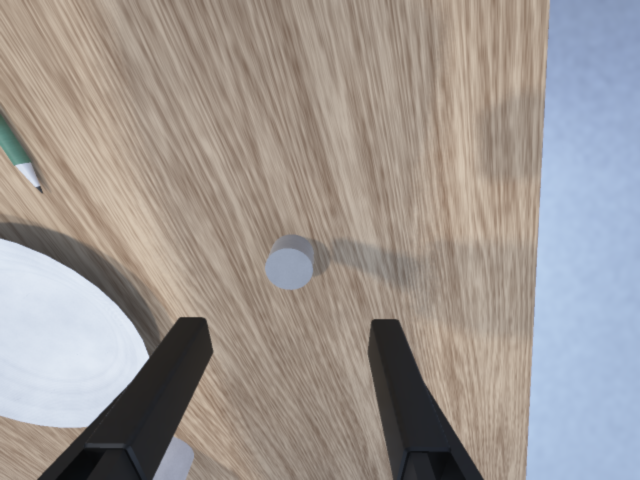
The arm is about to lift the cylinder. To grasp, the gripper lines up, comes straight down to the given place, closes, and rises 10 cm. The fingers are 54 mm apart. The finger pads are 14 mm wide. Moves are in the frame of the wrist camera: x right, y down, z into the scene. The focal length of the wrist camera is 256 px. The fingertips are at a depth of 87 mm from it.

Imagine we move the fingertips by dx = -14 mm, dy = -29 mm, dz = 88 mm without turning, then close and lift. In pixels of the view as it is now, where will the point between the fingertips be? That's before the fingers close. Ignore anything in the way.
(284, 245)

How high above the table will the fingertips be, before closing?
7 mm

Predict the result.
It's held firmly, and lifts cleanly.

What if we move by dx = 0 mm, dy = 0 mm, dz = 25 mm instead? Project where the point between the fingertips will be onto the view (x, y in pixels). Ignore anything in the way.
(296, 314)

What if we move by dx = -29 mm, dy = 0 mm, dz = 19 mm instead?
(226, 318)

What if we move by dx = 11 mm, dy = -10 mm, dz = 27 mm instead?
(320, 291)
